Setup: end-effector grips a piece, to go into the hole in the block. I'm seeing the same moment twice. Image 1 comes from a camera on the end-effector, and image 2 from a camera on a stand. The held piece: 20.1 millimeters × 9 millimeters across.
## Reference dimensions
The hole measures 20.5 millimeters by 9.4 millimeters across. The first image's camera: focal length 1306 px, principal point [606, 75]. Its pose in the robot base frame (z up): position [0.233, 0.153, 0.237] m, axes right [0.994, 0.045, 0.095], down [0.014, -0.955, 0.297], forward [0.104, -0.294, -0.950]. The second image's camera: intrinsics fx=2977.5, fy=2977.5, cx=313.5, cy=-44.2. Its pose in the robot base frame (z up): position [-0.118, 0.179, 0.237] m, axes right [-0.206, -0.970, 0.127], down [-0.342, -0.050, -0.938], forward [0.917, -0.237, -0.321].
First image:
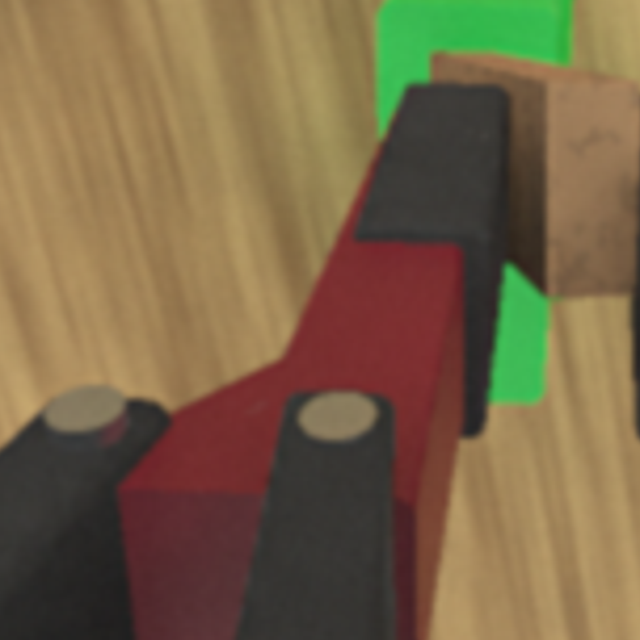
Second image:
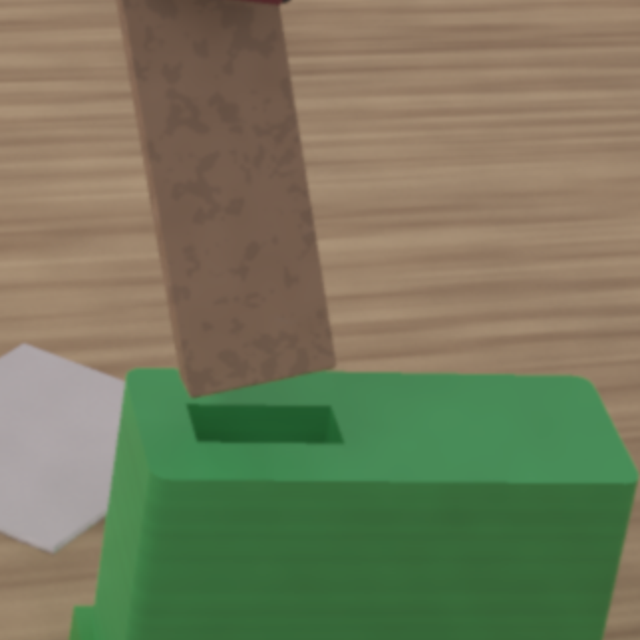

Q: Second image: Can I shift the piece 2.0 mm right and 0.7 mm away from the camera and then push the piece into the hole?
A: Not yet. Tilt the piece's rear end 18 deg right and 11 deg towards the camera, pivoting on its tip. Then make that move, and slide it straight in.
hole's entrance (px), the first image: [465, 115]
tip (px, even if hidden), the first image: [459, 119]
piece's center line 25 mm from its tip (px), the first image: [491, 136]
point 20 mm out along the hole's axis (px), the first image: [452, 161]
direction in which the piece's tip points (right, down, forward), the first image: [-0.27, -0.05, 0.96]
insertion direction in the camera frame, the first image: [-0.01, -0.29, 0.96]
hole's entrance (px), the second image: [265, 423]
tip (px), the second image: [258, 374]
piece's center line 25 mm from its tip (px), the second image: [229, 197]
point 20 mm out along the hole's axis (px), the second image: [285, 297]
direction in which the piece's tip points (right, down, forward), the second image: [0.15, 0.97, 0.21]
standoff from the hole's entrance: 8.0 mm
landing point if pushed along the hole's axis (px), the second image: [250, 424]
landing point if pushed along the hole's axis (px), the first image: [464, 102]
